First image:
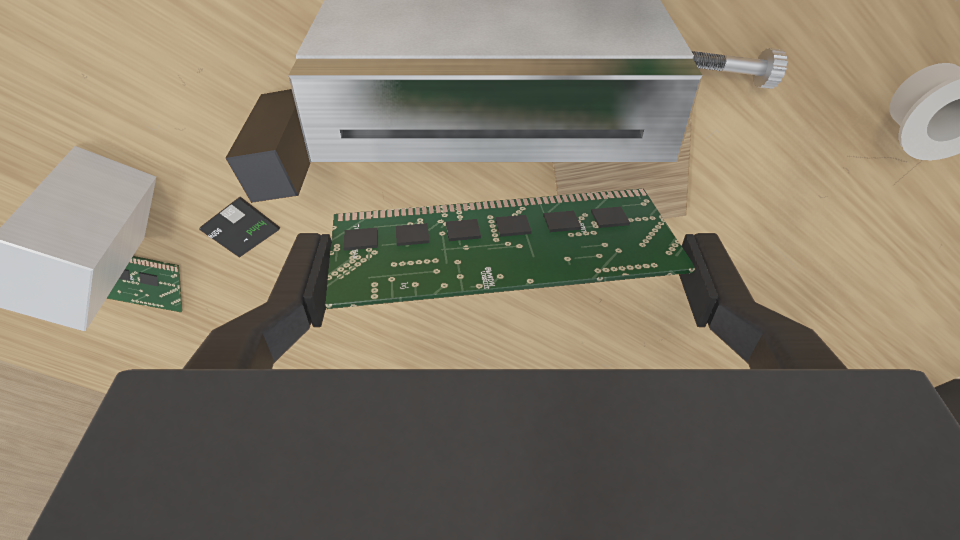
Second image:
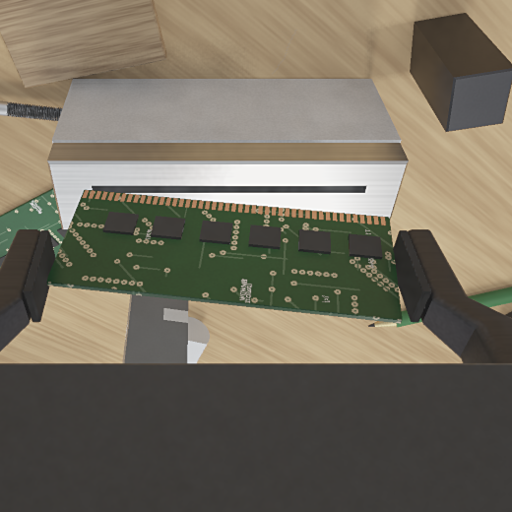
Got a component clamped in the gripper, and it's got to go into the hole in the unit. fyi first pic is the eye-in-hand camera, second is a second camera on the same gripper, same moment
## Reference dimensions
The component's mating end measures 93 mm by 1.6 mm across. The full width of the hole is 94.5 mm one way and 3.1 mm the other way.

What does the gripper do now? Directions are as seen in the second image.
Tilt the component's back end 8° to the right and 3° toward the viewer, pivoting on its leading end. Move the component 0.9 mm to the left and 10.2 mm away from the viewer. Then slide it straight in.
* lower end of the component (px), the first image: (492, 202)
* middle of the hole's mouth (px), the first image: (491, 134)
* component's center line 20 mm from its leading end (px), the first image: (504, 243)
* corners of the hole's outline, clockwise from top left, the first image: (342, 129), (641, 129), (639, 138), (344, 138)
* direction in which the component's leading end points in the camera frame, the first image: [-0.14, -0.65, 0.75]
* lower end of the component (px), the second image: (232, 204)
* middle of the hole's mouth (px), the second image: (229, 189)
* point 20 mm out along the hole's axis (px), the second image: (231, 227)
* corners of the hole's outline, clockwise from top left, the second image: (94, 185), (364, 185), (362, 193), (95, 193)
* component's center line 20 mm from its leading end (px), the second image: (225, 251)
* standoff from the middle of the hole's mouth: 21.4 mm
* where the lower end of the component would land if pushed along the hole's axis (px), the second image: (229, 164)
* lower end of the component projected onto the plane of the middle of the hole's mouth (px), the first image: (491, 161)
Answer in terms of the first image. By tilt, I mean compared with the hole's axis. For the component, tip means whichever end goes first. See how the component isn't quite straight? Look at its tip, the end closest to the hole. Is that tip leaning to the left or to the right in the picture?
Left
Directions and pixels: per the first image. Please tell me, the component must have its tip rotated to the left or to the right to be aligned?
To the right.
